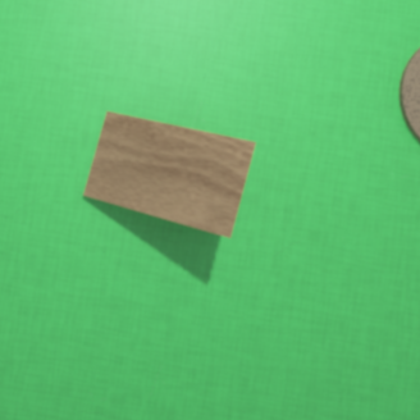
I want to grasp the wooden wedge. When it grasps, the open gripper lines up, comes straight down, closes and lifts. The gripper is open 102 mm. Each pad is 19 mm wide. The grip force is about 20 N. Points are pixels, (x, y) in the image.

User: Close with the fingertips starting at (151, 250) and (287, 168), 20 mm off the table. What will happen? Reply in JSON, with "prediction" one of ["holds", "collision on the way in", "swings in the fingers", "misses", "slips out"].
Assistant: {"prediction": "slips out"}
